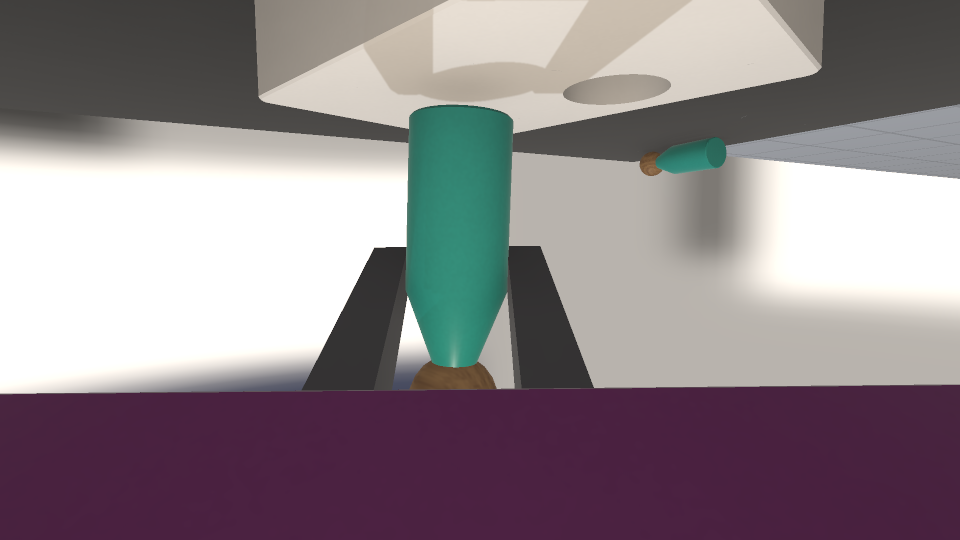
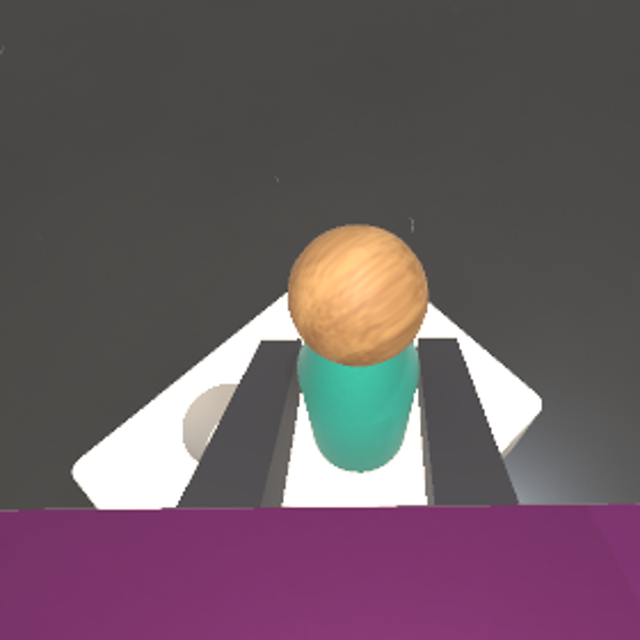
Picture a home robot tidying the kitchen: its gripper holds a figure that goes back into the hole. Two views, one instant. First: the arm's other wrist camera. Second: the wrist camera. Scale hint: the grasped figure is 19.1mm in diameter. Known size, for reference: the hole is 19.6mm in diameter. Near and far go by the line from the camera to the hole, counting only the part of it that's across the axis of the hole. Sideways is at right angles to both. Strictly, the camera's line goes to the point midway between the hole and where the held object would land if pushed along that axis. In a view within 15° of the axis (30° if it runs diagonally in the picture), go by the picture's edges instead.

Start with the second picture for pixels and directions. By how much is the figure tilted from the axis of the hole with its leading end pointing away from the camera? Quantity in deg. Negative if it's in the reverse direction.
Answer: 1
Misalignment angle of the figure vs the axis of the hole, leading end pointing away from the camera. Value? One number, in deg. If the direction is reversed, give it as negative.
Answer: 1
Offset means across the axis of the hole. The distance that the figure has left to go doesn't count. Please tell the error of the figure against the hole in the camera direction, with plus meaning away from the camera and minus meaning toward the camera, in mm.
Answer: -15.9 mm
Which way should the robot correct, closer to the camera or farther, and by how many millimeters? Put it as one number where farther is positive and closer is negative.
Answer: +15.9 mm
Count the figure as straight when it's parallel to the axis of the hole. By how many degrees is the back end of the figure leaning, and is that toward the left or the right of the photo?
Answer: 2°, toward the right.
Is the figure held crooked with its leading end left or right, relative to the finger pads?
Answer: left
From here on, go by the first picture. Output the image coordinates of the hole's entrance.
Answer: [615, 91]
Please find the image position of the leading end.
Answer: [461, 117]
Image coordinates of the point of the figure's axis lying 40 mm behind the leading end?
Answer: [455, 332]
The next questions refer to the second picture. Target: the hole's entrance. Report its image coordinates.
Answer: [226, 424]
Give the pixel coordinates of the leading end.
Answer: [359, 427]
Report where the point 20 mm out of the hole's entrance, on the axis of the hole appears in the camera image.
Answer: [199, 391]
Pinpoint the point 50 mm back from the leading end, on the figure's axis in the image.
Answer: [358, 308]
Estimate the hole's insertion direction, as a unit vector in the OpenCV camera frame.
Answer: [0.00, 0.40, 0.92]
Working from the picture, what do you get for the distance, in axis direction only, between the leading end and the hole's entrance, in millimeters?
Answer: 5.3 mm
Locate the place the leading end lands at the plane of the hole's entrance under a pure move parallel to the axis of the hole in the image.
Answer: [360, 434]
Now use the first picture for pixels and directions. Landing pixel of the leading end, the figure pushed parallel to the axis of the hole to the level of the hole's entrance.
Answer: [461, 88]
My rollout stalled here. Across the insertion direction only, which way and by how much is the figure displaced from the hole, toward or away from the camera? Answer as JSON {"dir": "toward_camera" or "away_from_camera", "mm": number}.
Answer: {"dir": "toward_camera", "mm": 6.1}
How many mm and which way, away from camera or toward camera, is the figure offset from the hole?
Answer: 6.1 mm toward the camera.
